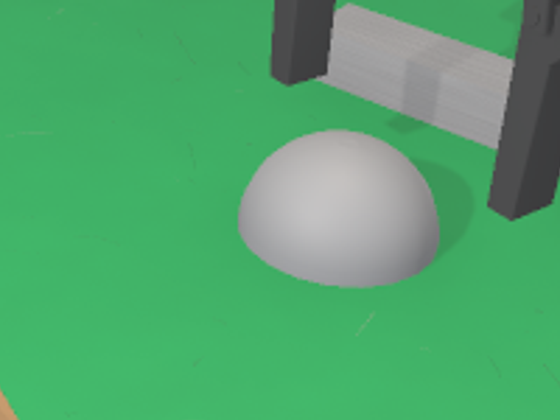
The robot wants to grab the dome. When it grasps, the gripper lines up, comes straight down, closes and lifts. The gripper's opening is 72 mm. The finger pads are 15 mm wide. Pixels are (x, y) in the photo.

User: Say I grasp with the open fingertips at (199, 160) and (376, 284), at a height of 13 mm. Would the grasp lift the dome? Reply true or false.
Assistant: false
